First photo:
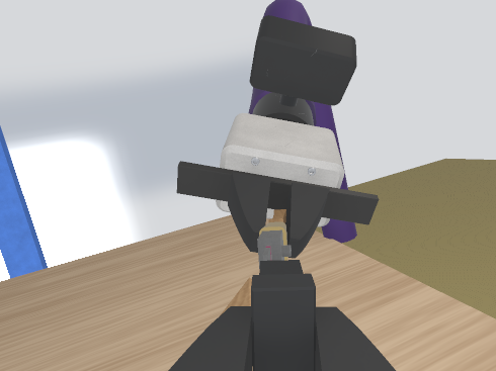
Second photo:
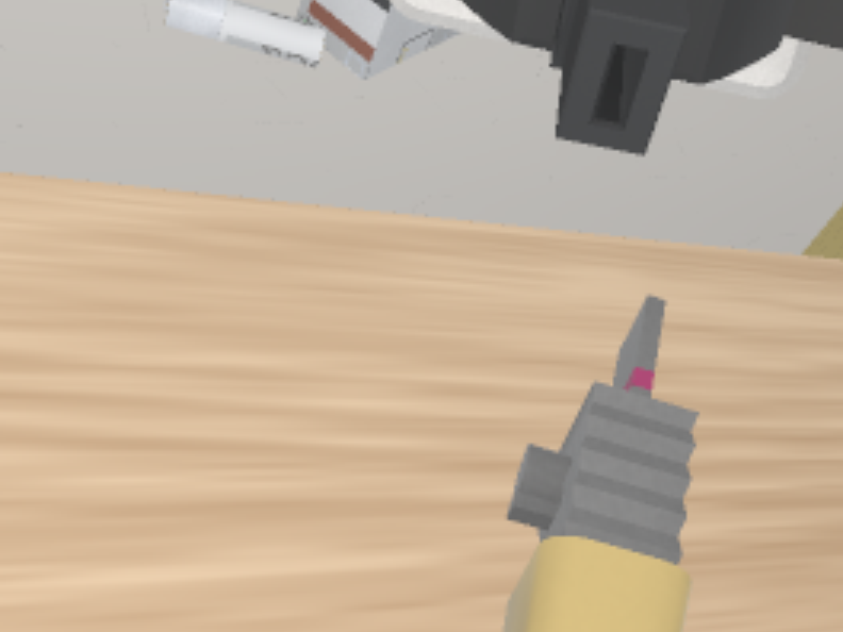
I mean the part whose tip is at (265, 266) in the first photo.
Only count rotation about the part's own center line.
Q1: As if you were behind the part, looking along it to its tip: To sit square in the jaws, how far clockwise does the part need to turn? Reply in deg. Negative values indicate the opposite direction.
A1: -14
